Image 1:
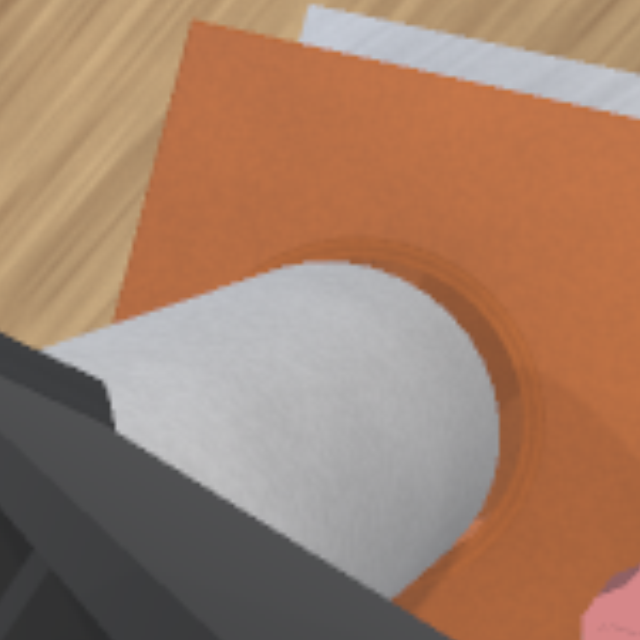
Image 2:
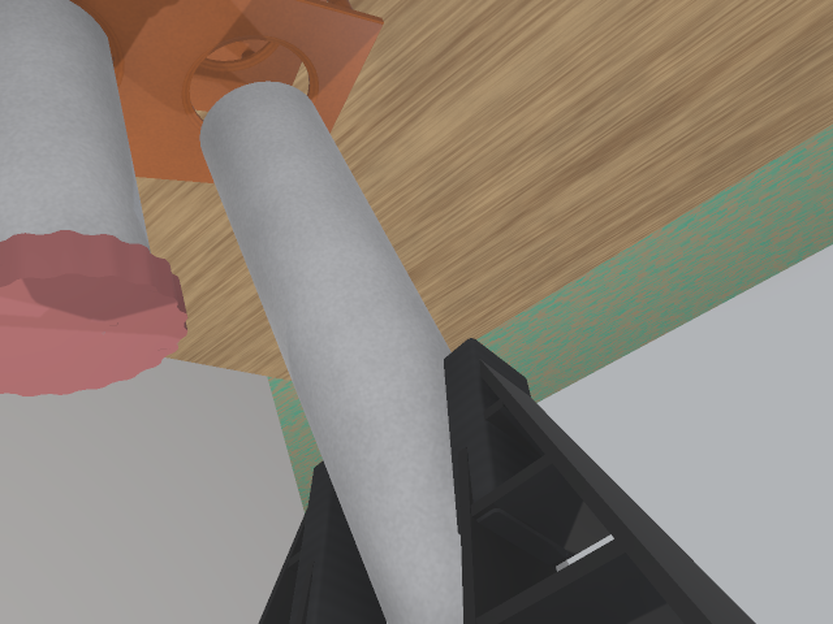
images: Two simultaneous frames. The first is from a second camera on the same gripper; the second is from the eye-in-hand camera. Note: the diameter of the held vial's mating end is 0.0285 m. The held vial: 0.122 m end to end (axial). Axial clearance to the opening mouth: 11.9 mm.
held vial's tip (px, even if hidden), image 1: (331, 425)
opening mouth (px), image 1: (353, 419)
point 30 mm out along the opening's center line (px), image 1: (262, 456)
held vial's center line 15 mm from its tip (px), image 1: (273, 458)
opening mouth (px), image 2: (253, 95)
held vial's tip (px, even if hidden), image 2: (260, 131)
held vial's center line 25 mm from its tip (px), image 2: (294, 204)
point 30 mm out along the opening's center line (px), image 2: (283, 186)
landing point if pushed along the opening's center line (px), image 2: (249, 97)
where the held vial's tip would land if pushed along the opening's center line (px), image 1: (363, 411)
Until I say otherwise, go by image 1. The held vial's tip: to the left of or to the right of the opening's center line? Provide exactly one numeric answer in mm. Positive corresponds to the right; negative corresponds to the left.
+0.9
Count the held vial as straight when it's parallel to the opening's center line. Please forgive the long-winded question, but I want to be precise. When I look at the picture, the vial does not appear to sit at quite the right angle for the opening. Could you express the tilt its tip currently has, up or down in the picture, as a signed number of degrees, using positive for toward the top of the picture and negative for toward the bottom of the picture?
+5°
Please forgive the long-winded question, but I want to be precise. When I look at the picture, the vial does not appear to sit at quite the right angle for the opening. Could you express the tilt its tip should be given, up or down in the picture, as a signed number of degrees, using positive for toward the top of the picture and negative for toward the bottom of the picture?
-5°
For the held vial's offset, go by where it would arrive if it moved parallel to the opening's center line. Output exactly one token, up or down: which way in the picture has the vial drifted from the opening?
up
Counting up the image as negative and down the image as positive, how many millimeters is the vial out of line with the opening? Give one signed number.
-0.7 mm
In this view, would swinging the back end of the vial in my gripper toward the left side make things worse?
Yes
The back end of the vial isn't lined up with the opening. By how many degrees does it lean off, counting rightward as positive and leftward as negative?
-4°
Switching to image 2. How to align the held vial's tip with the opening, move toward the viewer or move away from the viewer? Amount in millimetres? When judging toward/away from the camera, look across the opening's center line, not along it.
0.4 mm toward
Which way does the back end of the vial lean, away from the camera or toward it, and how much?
Toward the camera, 3 degrees.
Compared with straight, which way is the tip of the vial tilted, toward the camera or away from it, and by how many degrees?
Away from the camera, 3°
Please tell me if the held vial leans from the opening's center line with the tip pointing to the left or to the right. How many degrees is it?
5° left
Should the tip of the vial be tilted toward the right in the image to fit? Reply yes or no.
yes
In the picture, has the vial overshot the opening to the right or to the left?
It has overshot to the left.
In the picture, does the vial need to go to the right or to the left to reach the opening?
It needs to go to the right.
